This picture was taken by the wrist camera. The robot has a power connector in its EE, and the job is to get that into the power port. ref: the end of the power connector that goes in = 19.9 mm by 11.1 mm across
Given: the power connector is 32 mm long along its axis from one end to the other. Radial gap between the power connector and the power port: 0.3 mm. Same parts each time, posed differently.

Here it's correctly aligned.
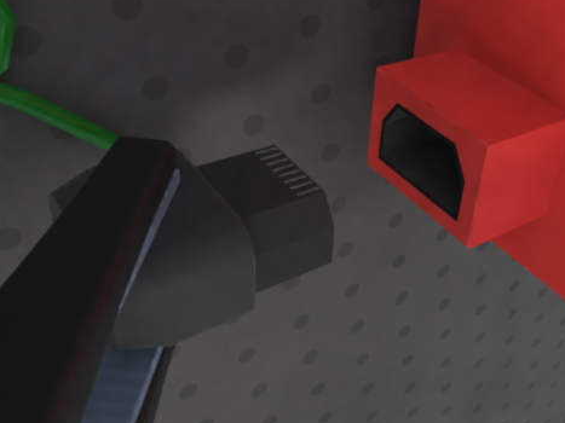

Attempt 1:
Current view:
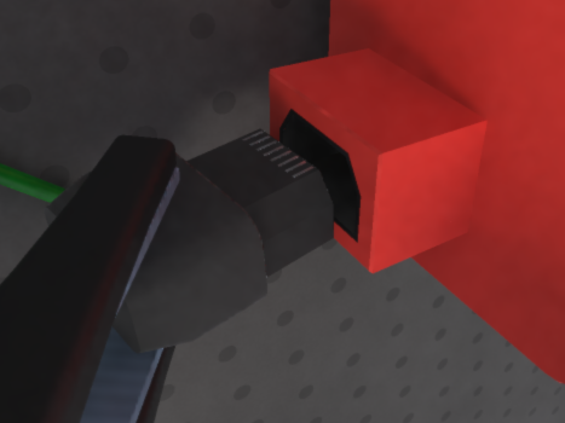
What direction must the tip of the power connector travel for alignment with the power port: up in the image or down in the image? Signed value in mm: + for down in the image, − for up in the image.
0

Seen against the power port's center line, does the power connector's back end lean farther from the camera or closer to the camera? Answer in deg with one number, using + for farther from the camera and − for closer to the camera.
-2

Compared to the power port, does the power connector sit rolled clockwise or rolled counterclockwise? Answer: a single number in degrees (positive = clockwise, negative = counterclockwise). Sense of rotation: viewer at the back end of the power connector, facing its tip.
2

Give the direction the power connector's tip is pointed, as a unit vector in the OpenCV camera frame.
[0.71, -0.41, 0.58]

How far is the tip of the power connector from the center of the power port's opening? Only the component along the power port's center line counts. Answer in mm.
3 mm

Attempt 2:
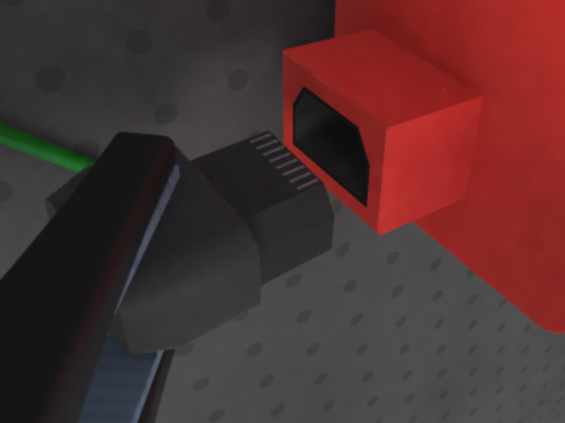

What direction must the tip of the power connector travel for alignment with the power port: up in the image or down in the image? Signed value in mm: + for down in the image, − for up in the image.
-5

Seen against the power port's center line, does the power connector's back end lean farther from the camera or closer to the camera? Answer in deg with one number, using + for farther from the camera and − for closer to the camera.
0

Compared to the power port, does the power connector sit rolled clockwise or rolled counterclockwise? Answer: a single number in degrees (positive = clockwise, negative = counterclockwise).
7

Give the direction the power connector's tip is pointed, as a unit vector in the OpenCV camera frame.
[0.75, -0.37, 0.55]

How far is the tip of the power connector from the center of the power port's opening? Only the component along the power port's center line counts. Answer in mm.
11 mm

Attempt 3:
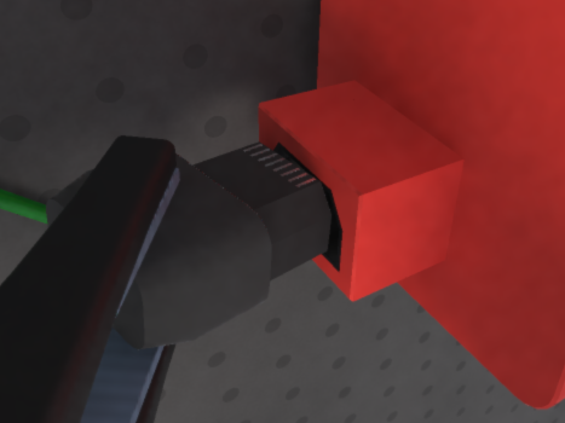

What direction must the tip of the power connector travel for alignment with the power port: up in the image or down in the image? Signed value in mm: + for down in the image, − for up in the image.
2

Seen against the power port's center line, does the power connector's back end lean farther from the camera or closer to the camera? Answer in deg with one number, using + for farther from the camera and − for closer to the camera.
-10

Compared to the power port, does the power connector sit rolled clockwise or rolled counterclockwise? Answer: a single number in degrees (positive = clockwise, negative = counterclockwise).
0

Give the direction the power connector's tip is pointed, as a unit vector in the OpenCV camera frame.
[0.65, -0.32, 0.69]

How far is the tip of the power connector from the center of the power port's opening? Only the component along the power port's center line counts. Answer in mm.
2 mm
